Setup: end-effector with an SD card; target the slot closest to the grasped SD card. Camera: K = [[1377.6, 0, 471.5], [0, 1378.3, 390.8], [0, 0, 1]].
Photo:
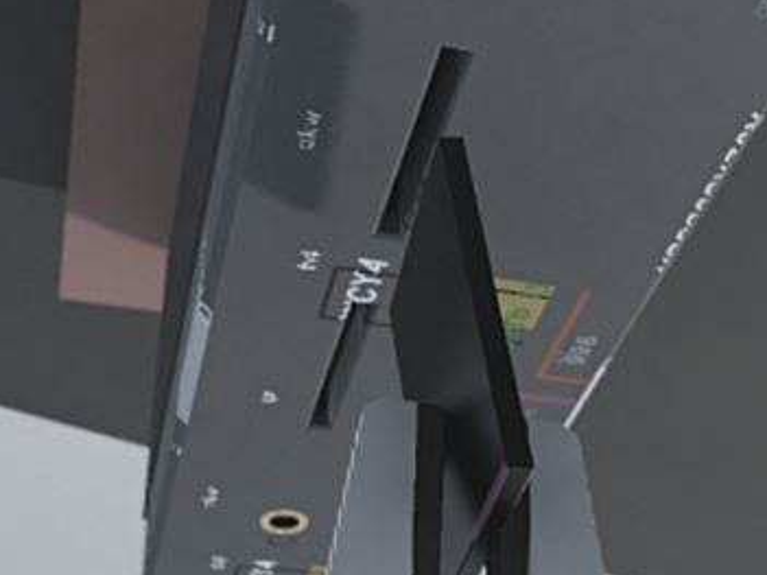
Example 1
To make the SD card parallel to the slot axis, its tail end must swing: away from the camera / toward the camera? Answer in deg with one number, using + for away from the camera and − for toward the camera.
-2
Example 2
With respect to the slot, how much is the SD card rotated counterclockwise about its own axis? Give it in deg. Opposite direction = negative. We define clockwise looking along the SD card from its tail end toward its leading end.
4
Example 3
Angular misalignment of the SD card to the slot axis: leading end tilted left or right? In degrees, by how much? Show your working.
Leading end at (422, 228)
30 mm back along its center line: (478, 525)
If it were straight, that would be at (434, 523)
The difference has a component of 44.1 px right
At about 12.86 px/mm, that's 44.1 / 12.86 = 3.4 mm
Its tail end leans asin(3.4 / 30) = 7° that way, so its leading end points left
Answer: left, 7 deg
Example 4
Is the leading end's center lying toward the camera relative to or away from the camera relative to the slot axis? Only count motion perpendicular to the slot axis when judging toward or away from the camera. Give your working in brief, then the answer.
Leading end at (422, 228), slot at (419, 151)
Gap along the axis ≈ 6.7 mm
Pushed straight in, it lands at (420, 173)
Its miss has a component of 21.9 px away from the camera
Scale that way ≈ 7.64 px/mm
Offset = 21.9 / 7.64 = 2.9 mm
Answer: away
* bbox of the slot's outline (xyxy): [375, 49, 469, 239]
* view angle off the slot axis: 46 deg
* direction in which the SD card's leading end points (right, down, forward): [-0.16, -0.83, 0.53]
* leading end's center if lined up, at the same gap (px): (421, 207)
